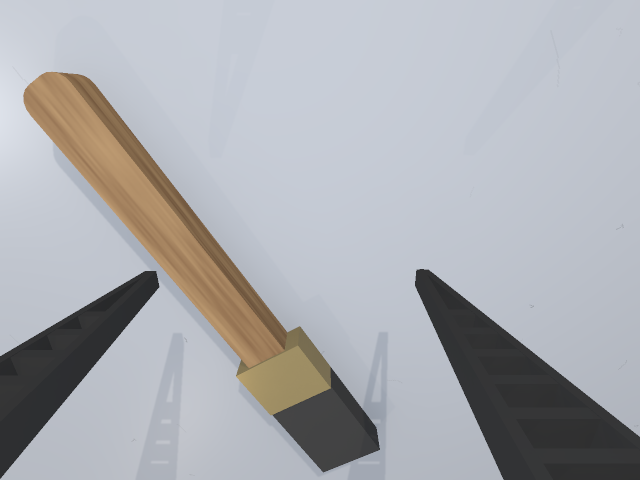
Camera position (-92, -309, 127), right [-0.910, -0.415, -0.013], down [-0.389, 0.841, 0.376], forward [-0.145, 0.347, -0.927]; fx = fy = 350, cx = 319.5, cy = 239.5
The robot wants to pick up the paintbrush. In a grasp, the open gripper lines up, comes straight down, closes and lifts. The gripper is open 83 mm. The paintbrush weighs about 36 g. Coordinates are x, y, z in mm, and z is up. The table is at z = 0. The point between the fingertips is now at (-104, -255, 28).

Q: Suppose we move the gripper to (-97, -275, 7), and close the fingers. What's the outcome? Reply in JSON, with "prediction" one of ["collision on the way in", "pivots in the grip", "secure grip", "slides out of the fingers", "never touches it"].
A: {"prediction": "collision on the way in"}
